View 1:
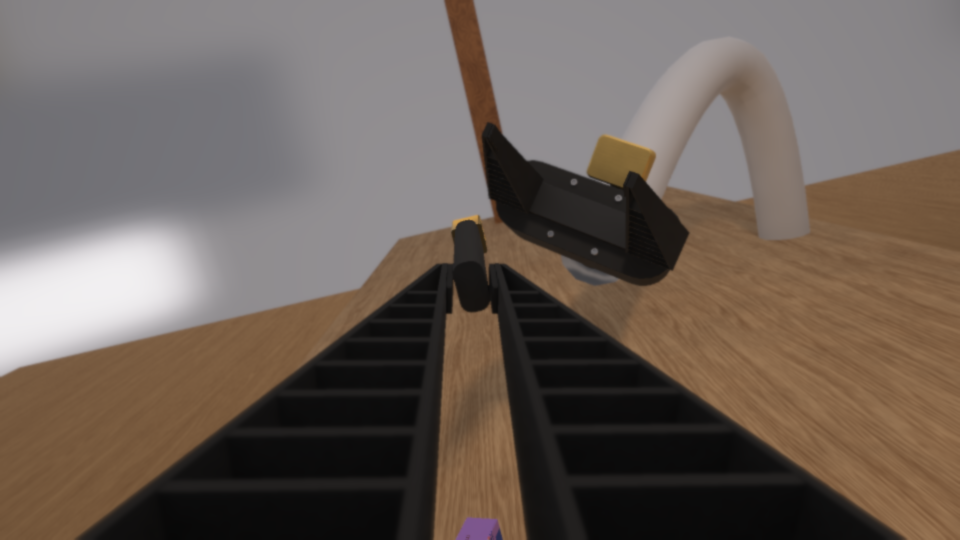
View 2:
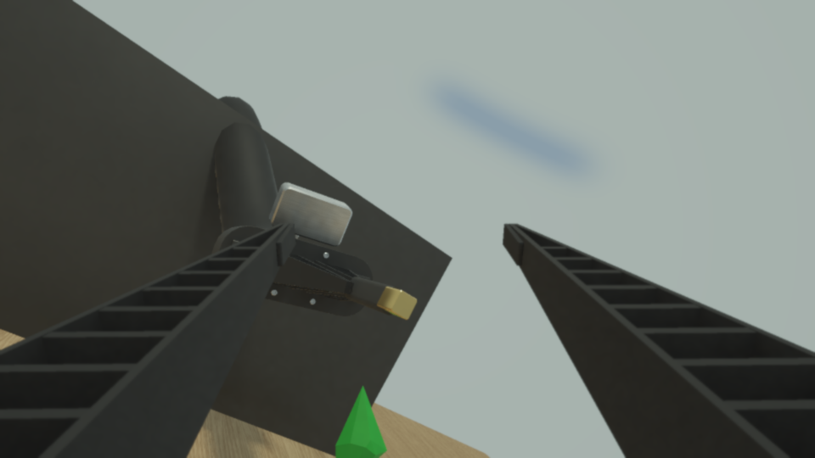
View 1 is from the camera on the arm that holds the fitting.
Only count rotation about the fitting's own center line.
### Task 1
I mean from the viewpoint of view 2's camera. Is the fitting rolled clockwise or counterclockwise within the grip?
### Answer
Clockwise

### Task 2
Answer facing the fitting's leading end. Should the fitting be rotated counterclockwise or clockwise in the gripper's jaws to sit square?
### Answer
Counterclockwise

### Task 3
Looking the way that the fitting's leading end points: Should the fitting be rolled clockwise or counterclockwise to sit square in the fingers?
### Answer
Clockwise

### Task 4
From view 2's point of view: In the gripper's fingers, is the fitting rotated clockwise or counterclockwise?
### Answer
Clockwise
